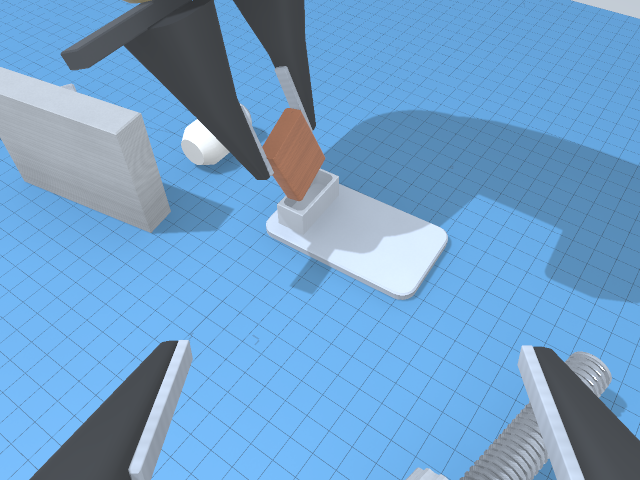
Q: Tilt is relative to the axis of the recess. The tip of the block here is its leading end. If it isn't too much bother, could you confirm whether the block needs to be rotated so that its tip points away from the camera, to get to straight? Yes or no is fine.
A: No
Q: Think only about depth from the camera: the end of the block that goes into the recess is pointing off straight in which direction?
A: Away from the camera
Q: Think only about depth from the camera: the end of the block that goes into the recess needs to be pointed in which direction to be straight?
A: Toward the camera
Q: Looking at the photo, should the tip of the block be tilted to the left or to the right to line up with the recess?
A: To the left.
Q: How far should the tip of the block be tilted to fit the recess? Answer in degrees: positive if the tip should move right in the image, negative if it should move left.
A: -18°
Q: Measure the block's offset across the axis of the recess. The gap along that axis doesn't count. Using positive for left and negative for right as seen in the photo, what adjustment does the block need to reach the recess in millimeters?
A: -0.9 mm
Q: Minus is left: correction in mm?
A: 0.9 mm
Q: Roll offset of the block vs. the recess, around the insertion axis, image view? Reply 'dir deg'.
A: ccw 3
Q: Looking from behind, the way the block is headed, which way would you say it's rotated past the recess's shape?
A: Counterclockwise.
